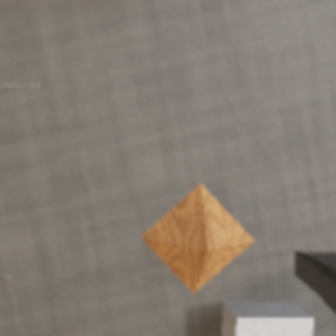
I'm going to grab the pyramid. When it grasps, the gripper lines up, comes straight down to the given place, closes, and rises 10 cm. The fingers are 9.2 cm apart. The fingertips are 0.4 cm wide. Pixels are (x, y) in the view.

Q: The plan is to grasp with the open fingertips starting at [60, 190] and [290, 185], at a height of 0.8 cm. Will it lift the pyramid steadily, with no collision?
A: No
